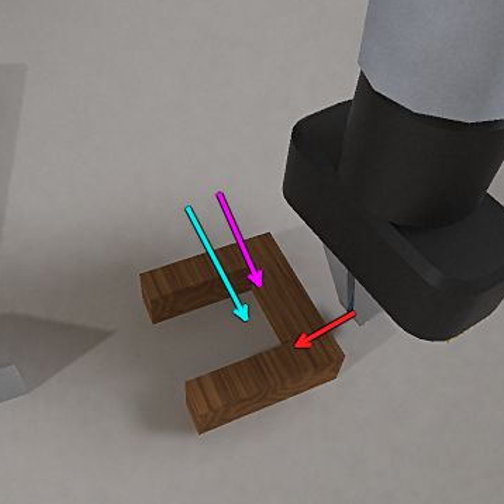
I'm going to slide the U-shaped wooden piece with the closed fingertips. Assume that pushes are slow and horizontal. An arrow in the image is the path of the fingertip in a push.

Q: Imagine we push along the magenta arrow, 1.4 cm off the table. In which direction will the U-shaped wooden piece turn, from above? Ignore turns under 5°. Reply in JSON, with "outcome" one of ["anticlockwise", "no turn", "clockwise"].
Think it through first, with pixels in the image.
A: The push goes from (219, 194) to (259, 284).
In the image, it goes mostly down.
The center of mass is at (249, 321).
The push's line passes right of the center of mass.
Pushing down, right of the center of mass, turns it clockwise.
Answer: {"outcome": "clockwise"}
